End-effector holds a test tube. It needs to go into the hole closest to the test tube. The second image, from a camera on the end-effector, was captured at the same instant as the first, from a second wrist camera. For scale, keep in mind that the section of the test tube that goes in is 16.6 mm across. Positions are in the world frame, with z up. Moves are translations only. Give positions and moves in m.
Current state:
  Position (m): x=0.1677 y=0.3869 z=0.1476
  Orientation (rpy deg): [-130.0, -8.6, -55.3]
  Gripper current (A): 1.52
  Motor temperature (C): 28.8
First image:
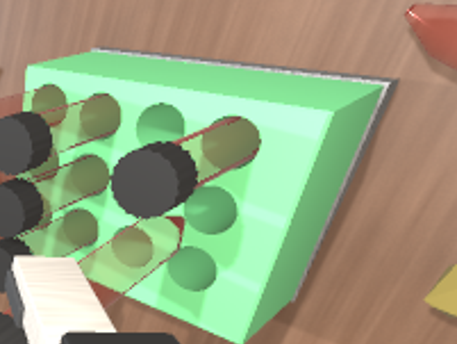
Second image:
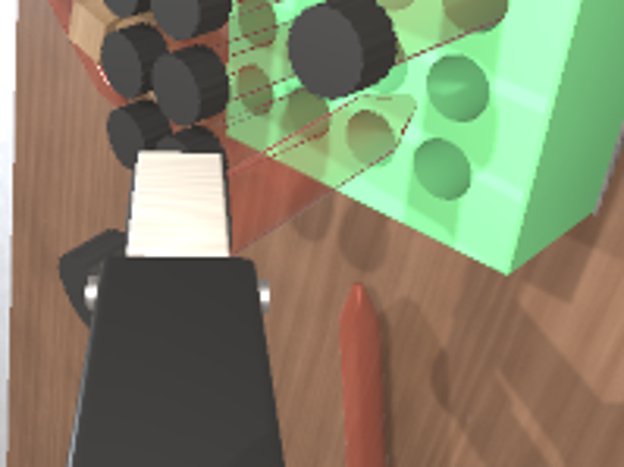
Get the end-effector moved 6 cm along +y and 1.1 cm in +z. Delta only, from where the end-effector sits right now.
x=0.0000 y=0.0600 z=0.0110
